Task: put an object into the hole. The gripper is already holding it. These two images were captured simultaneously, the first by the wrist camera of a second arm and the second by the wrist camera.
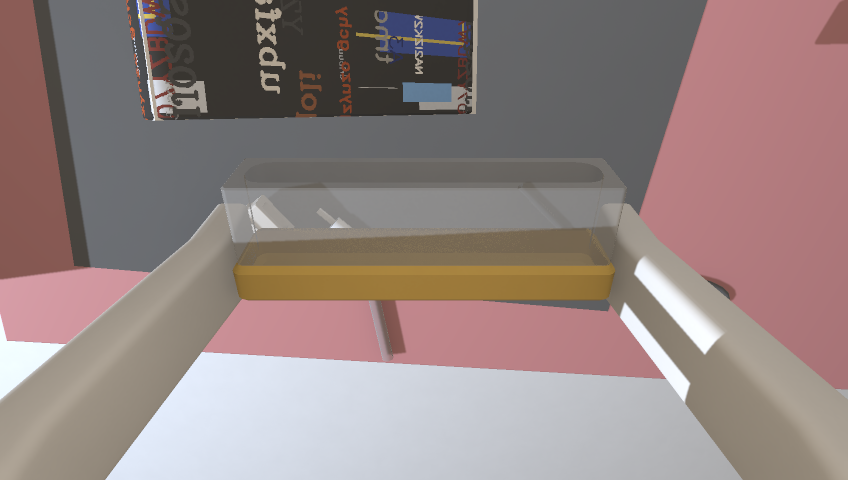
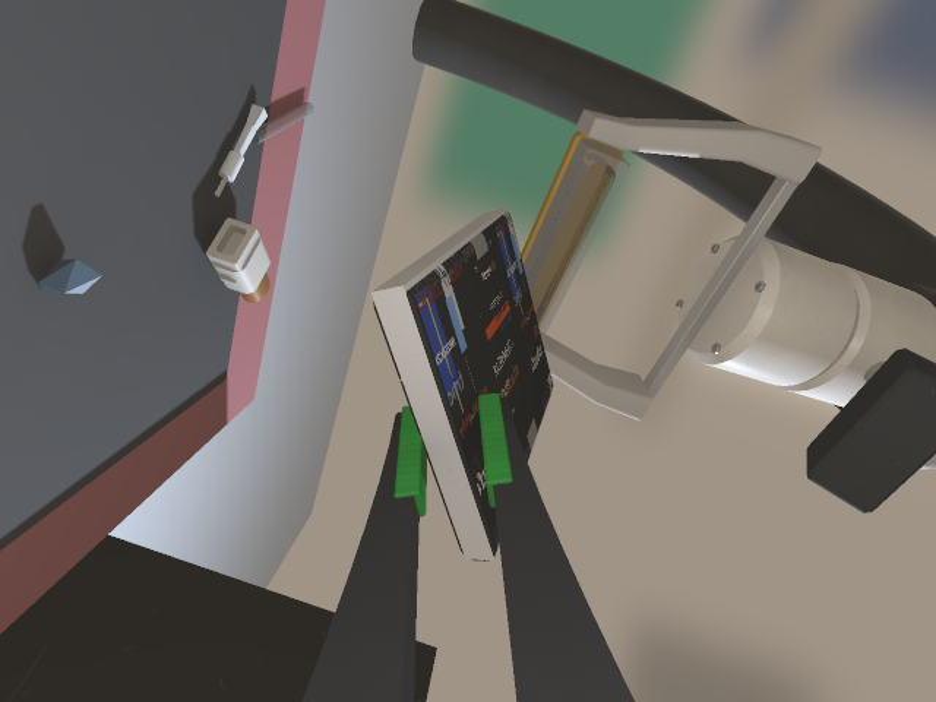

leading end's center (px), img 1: [337, 116]
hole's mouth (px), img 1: [423, 171]
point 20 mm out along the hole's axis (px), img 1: [423, 85]
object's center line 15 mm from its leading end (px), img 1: [333, 49]
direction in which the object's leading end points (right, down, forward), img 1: [0.01, 0.97, 0.26]
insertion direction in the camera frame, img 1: [0.00, 0.86, 0.52]
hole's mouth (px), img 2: [559, 261]
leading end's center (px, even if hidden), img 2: [521, 307]
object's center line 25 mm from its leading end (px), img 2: [506, 330]
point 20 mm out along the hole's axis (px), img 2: [565, 280]
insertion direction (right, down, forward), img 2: [0.04, -0.51, 0.86]
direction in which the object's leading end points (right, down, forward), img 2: [0.30, -0.40, 0.86]
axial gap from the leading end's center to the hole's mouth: 10.4 mm
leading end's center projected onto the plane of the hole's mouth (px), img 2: [520, 296]
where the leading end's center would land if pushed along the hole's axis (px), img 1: [340, 157]
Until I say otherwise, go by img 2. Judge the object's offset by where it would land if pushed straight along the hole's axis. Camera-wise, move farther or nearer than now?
Nearer
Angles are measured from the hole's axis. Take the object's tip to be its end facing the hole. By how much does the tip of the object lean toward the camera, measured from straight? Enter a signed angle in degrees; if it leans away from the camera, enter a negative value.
-9°
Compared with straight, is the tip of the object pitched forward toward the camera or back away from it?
The tip is pitched back away from the camera.
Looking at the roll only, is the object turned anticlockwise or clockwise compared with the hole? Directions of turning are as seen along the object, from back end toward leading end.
anticlockwise
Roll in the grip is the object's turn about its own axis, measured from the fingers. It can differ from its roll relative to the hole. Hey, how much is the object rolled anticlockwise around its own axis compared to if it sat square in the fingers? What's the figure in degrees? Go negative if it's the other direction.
8
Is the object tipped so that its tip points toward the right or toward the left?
Its tip points toward the right.
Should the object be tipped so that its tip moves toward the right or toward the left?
Its tip should move toward the left.
